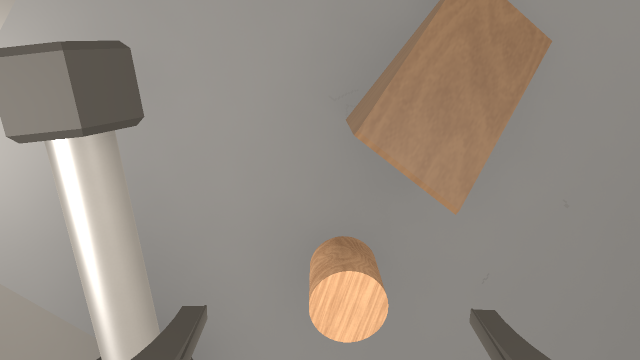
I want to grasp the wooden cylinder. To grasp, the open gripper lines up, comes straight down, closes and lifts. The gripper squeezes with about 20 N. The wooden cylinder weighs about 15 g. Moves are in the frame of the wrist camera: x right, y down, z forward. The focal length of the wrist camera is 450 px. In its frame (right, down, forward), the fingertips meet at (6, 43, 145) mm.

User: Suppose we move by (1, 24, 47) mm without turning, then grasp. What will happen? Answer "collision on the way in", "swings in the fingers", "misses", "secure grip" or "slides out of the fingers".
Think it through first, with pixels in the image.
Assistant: Open fingertips: (237, 334) and (435, 337)
Their height above the table: 21 mm
Way in: clear.
Between the pads: nothing. They close 4 mm to the side of it.
Answer: misses

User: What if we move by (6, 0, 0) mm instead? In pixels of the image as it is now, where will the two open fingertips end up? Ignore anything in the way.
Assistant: (225, 312) and (487, 315)

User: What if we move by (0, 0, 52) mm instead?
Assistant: (237, 277) and (431, 279)
